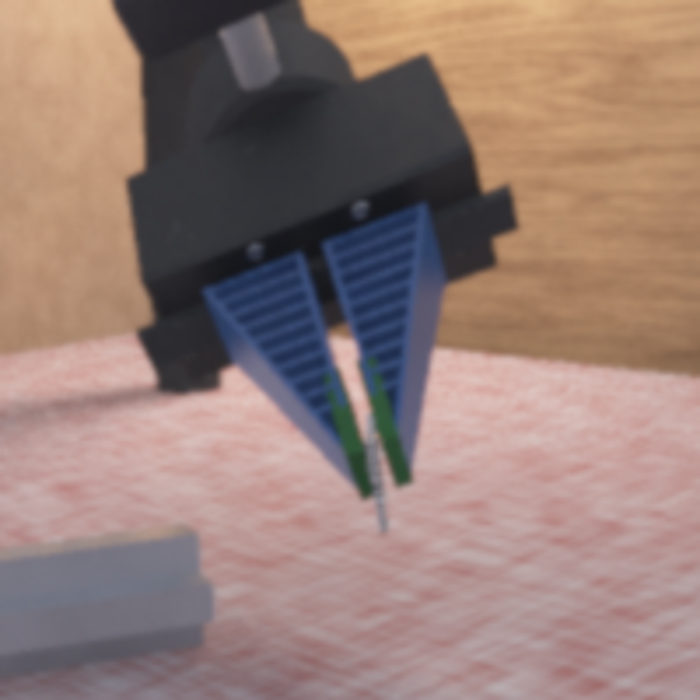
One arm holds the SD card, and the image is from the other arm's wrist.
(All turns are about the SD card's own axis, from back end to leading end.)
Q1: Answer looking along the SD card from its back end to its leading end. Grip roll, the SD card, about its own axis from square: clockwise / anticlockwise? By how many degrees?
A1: Anticlockwise, 9°
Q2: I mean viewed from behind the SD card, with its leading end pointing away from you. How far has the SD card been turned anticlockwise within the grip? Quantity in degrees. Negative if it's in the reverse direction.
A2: 9
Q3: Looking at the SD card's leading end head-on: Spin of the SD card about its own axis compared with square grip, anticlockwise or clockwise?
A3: Clockwise
